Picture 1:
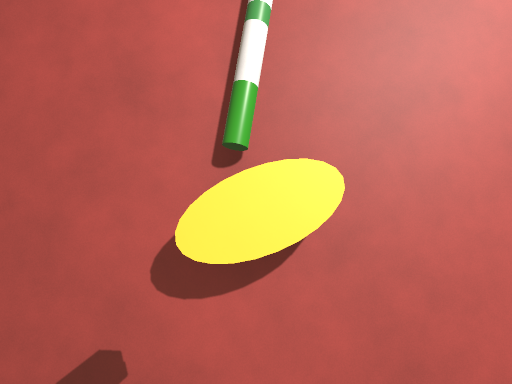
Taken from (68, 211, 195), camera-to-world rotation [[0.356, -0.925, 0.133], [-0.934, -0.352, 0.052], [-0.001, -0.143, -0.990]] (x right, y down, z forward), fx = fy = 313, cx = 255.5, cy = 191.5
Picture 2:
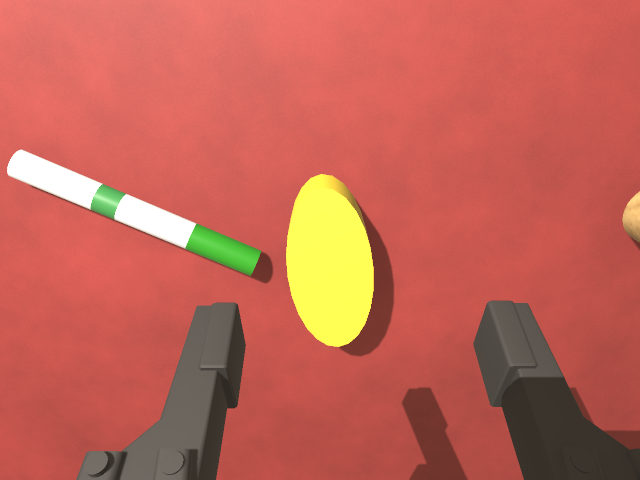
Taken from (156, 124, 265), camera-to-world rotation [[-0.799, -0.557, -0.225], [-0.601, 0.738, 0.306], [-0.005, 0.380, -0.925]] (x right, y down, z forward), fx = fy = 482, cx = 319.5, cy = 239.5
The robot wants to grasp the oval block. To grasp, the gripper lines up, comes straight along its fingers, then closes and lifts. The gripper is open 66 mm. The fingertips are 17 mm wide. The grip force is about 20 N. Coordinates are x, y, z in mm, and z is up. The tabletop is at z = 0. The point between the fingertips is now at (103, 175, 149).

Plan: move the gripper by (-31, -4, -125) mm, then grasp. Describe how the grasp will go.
A finger hits the oval block on the way in.
